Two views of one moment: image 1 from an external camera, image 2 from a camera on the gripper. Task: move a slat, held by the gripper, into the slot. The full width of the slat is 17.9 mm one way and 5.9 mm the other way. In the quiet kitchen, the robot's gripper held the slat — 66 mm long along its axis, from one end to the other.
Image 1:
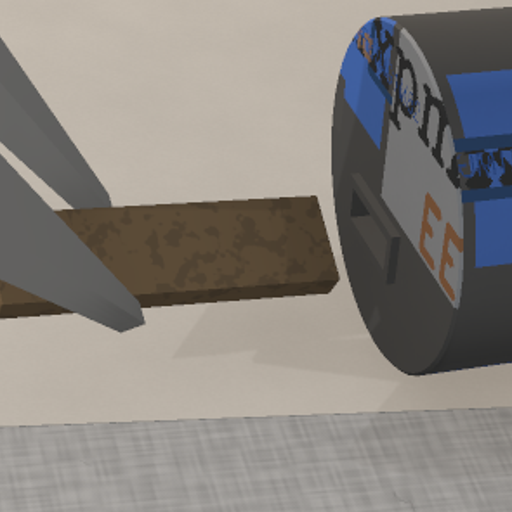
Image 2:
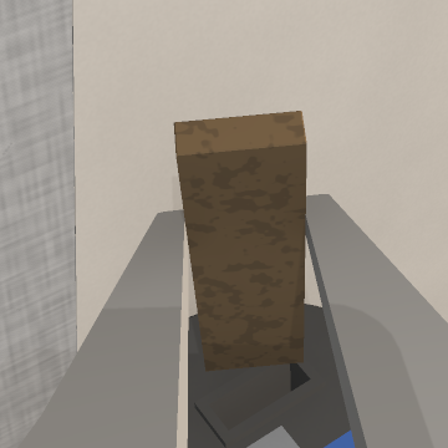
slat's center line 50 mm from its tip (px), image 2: x=243, y=196
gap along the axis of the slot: 8.4 mm
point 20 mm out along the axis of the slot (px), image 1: x=268, y=240
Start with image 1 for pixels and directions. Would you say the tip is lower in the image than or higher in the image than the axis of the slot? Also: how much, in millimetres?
lower, 2.0 mm
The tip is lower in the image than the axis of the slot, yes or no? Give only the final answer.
yes
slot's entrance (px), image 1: x=368, y=228
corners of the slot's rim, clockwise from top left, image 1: x=353, y=188, x=387, y=240, x=383, y=270, x=350, y=217
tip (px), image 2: x=253, y=352
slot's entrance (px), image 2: x=259, y=391
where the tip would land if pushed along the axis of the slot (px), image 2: x=254, y=377
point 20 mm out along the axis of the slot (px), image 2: x=256, y=331
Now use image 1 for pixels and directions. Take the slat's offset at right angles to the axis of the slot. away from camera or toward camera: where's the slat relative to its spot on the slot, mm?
away from camera, 2.6 mm
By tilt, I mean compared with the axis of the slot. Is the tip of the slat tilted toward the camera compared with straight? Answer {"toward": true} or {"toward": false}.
{"toward": false}
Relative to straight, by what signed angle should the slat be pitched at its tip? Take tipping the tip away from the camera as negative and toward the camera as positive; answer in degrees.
+5°
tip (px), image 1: x=323, y=244
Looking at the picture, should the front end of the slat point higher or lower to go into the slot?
higher
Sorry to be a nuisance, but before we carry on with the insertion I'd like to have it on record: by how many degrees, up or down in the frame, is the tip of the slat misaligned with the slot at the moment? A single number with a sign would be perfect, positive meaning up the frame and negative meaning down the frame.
-3°
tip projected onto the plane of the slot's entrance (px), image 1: x=364, y=239
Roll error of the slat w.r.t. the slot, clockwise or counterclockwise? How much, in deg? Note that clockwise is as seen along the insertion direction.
clockwise, 30°
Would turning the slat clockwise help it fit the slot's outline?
No.
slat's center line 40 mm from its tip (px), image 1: x=124, y=257
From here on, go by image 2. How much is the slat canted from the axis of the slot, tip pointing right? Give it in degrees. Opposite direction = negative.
0
